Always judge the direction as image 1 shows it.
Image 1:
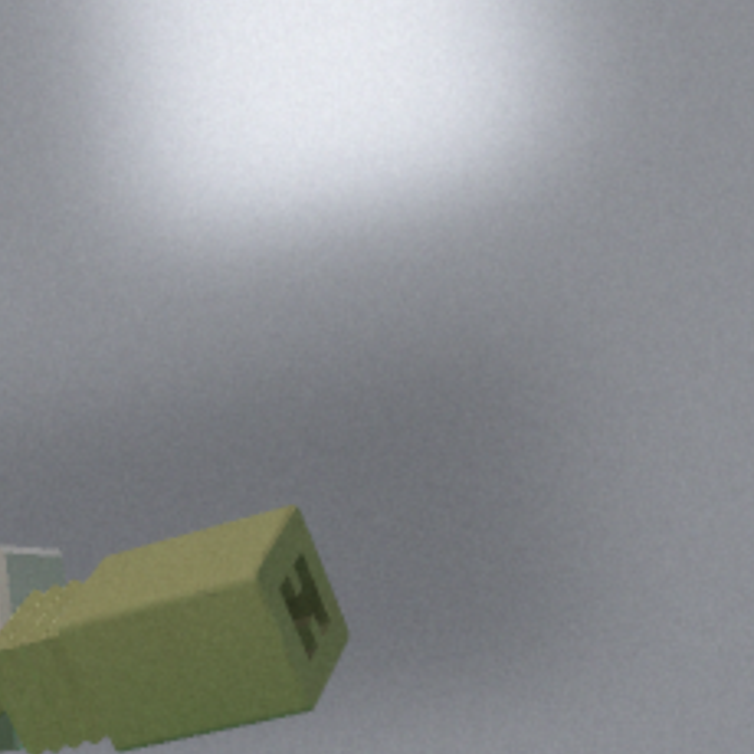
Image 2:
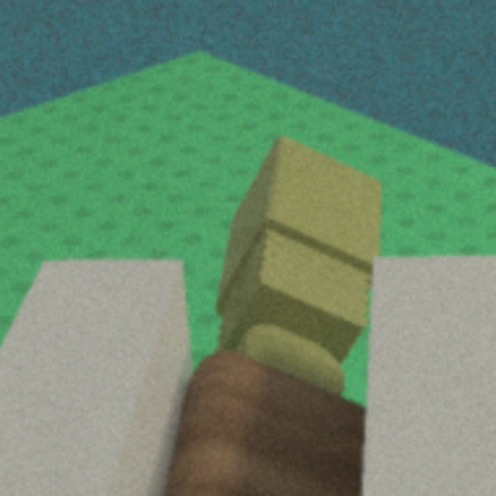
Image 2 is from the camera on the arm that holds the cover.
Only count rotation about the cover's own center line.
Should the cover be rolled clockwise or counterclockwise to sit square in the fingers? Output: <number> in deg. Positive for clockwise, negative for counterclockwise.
29

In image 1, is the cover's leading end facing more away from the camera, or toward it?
toward
